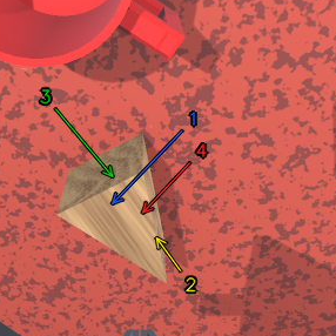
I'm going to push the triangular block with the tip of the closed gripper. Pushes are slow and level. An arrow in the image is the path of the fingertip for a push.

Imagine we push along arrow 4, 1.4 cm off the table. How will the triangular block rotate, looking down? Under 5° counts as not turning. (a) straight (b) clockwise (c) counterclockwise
b
